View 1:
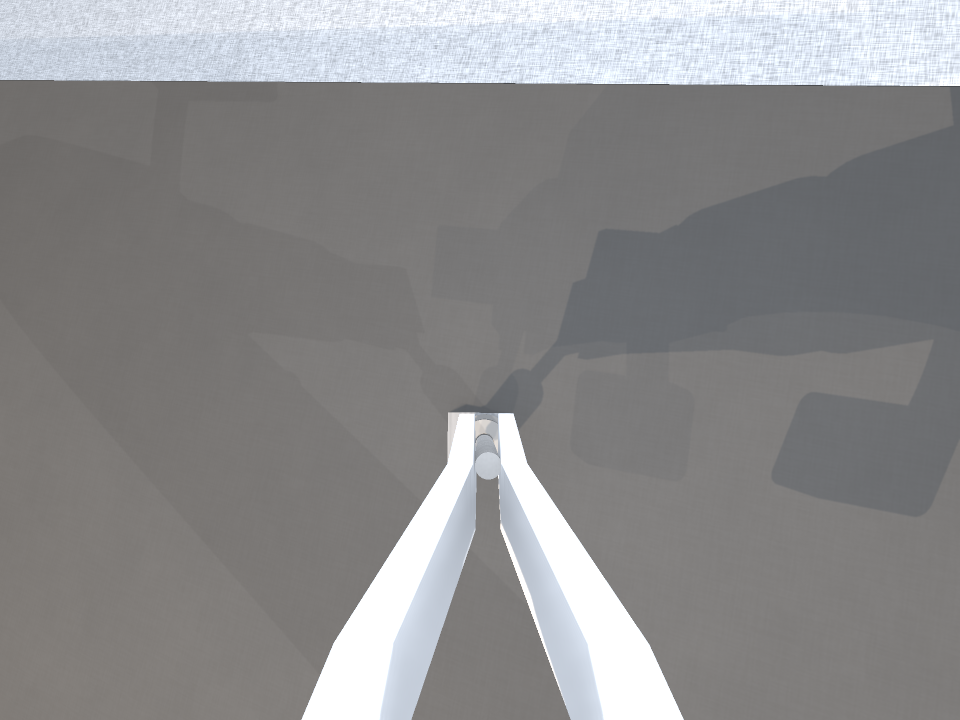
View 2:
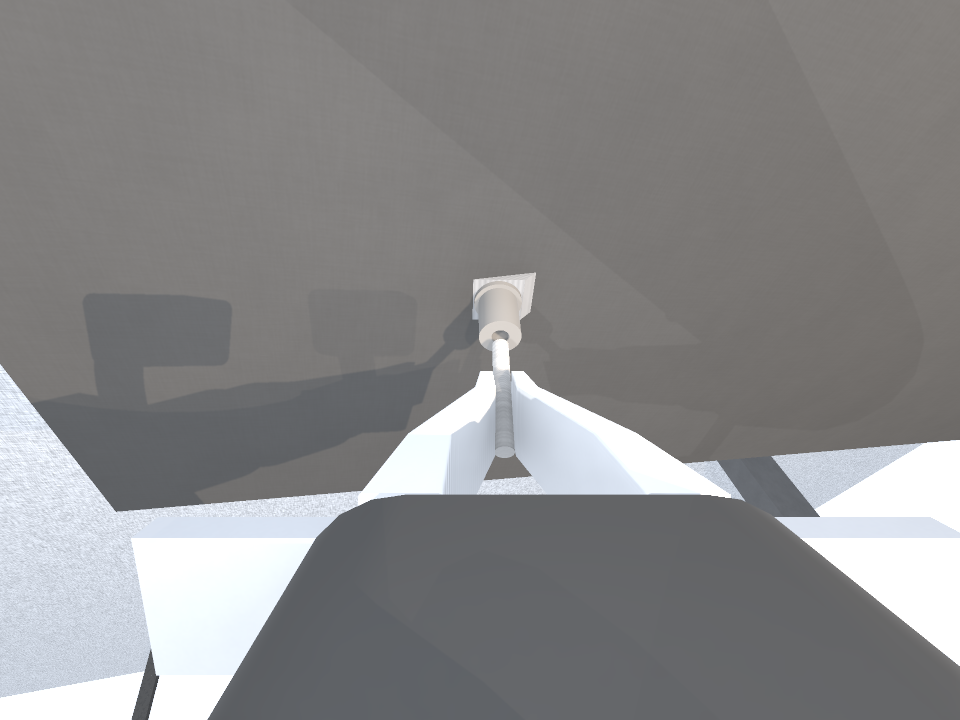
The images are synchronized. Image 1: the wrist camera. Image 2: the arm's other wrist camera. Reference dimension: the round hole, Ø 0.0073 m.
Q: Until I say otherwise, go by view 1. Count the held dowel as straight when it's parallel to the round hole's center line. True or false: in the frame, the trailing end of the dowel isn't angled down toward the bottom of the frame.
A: False
